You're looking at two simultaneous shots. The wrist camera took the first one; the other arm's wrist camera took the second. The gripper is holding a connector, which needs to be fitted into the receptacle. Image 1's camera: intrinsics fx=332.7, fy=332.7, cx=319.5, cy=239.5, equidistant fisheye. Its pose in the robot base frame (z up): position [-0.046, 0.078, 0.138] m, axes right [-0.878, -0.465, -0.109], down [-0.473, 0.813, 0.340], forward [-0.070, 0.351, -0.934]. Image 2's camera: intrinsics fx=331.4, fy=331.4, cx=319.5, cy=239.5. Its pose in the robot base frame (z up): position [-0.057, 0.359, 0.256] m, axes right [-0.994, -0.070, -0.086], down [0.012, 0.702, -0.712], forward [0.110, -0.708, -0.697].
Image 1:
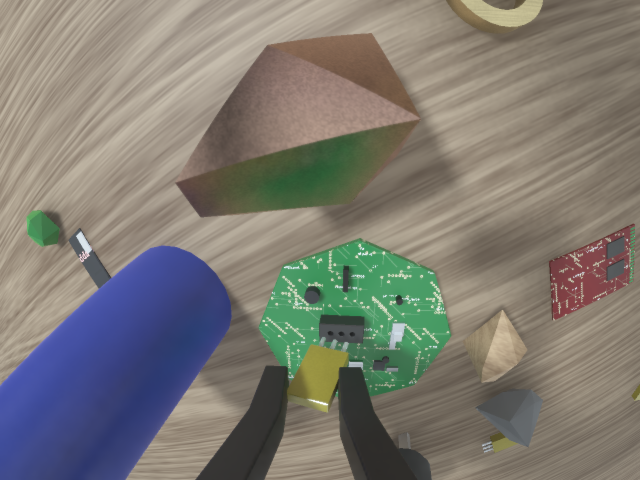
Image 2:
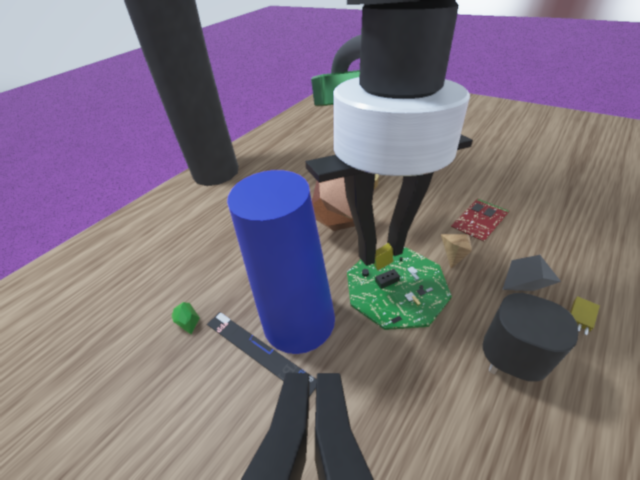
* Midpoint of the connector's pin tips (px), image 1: (335, 340)
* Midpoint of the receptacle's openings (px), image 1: (341, 334)
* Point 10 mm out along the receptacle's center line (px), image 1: (340, 347)
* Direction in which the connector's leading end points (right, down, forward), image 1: [0.34, -0.48, 0.81]
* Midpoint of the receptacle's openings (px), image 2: (387, 275)
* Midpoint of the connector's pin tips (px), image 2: (384, 267)
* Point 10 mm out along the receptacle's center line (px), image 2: (388, 268)
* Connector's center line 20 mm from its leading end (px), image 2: (382, 257)
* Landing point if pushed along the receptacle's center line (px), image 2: (383, 274)
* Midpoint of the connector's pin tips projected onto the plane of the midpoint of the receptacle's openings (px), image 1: (336, 328)

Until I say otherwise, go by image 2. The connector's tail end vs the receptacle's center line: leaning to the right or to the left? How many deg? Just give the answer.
Left, 5.2°

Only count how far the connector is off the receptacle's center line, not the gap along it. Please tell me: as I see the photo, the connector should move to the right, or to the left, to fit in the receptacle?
To the right

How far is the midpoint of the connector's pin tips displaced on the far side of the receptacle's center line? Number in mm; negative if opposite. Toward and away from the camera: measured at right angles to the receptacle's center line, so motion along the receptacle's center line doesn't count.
1.5

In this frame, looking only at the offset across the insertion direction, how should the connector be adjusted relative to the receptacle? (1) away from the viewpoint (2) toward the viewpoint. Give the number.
2

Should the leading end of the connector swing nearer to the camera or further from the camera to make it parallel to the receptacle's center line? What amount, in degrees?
Nearer, 16.3°

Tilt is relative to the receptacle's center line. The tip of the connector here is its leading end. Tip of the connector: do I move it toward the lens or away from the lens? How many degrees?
Toward the lens, 16.3°

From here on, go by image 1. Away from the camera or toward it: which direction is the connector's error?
Toward the camera.

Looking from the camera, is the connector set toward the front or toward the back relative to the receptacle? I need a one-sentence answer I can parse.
It is set toward the front.
